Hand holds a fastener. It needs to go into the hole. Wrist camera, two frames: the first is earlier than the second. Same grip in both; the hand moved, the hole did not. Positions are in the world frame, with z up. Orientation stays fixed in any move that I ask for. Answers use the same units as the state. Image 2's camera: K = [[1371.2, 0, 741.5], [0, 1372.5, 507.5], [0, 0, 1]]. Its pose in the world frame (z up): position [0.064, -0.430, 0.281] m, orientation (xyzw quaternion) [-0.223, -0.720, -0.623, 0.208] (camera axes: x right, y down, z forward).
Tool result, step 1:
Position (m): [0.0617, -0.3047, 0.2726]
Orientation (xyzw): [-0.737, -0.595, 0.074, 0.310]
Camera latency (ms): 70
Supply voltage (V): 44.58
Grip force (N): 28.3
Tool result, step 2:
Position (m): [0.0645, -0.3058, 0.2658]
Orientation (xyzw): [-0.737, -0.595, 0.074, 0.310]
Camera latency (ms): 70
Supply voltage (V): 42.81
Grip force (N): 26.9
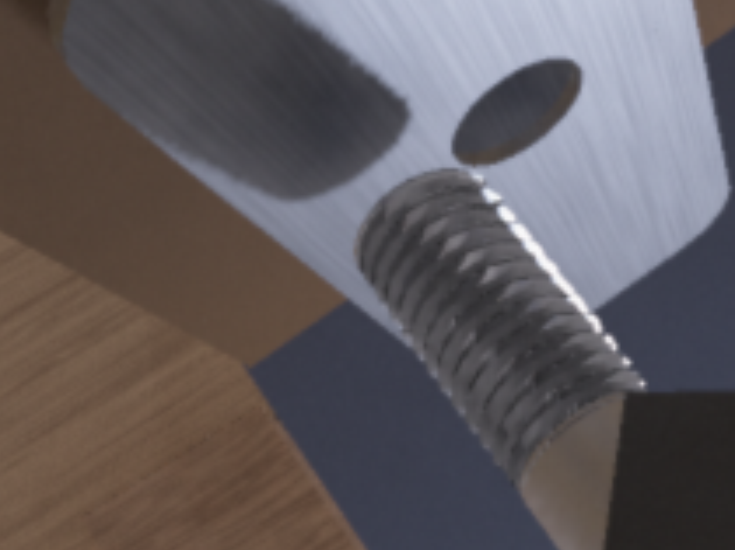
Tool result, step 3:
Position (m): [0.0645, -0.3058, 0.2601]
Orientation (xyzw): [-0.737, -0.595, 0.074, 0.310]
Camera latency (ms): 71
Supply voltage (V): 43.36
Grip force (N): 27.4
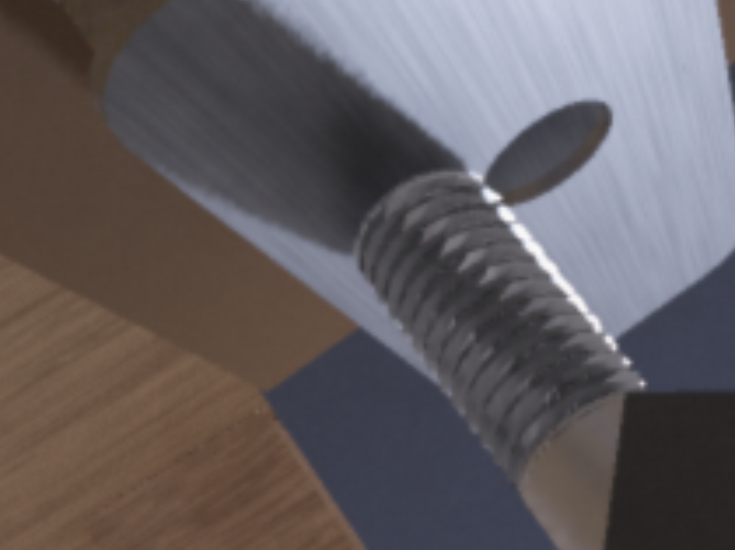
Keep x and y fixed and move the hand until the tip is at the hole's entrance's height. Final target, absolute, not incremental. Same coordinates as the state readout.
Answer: [0.0645, -0.3058, 0.2582]
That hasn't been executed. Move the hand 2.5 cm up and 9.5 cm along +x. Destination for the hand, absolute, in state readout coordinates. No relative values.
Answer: [0.1595, -0.3058, 0.2851]
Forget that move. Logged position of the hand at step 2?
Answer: [0.0645, -0.3058, 0.2658]
